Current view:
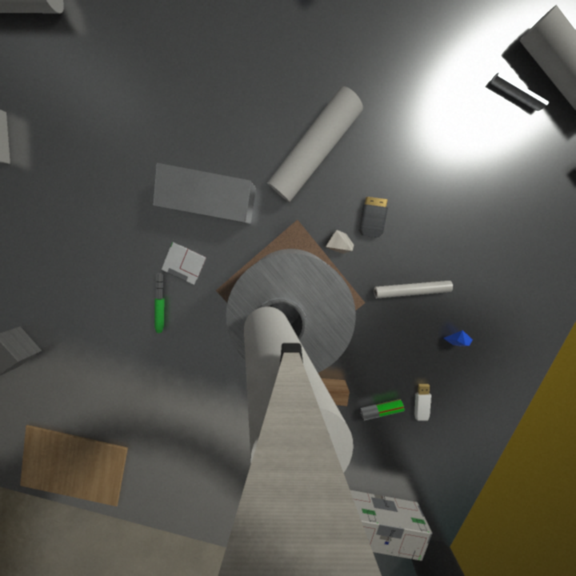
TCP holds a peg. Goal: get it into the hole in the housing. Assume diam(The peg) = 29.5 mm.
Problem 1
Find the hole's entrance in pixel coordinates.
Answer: (280,325)
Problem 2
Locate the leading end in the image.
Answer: (266,328)
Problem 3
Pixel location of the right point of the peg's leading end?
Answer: (288,331)
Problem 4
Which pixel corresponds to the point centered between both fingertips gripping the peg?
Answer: (290,401)
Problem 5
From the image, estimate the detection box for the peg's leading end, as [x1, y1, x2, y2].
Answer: [243, 306, 288, 349]
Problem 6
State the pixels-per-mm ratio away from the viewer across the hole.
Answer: 1.4
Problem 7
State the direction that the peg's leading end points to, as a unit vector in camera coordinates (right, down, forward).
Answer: [-0.17, -0.21, 0.96]
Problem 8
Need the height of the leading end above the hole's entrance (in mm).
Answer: 9.4 mm
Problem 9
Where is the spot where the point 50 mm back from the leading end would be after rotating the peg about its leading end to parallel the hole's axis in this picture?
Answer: (258,361)
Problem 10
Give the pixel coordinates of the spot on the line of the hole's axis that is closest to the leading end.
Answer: (279,329)
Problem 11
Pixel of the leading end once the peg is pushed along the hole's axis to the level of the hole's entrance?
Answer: (267,324)
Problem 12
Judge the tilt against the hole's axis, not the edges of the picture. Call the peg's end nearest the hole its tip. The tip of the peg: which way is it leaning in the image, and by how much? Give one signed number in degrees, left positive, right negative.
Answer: 10°
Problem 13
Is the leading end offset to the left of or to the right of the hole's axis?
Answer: left
